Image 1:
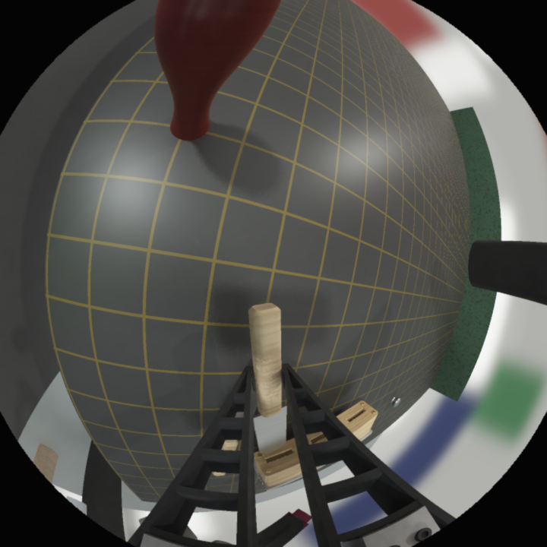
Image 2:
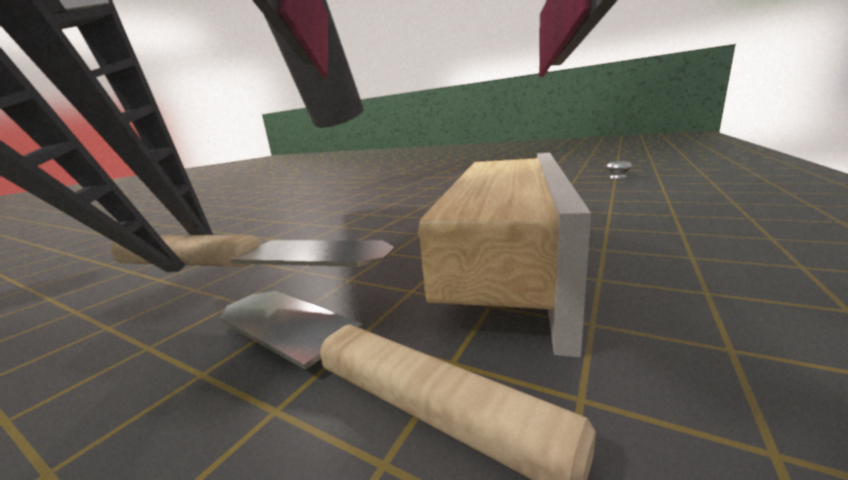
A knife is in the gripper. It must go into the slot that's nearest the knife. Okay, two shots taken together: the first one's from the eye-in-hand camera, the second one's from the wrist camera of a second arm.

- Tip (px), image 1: [272, 450]
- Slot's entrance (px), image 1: [279, 455]
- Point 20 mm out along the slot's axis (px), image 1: [279, 447]
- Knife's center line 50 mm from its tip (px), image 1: [270, 423]
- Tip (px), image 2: [389, 253]
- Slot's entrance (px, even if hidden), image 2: [437, 246]
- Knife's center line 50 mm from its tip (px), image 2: [284, 251]
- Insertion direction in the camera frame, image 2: [0.96, 0.00, -0.28]
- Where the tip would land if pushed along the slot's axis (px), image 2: [434, 253]
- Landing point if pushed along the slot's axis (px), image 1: [273, 457]
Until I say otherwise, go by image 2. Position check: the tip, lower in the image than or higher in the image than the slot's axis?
Lower
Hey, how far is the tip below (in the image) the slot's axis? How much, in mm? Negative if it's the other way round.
2.7
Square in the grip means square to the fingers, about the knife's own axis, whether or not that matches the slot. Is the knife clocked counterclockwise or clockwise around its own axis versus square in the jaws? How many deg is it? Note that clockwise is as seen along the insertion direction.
Counterclockwise, 22.3°
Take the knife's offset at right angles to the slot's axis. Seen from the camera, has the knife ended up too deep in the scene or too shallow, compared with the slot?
Too shallow
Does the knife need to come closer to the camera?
No.
